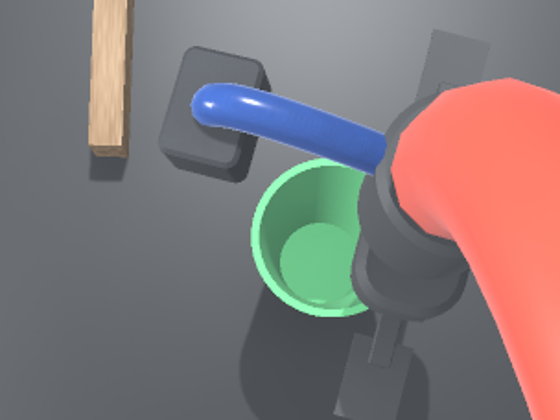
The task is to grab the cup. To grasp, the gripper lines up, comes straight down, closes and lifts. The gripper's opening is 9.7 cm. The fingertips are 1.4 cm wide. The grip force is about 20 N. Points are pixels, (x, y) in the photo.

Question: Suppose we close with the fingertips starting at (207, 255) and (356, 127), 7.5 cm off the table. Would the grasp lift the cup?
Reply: No.
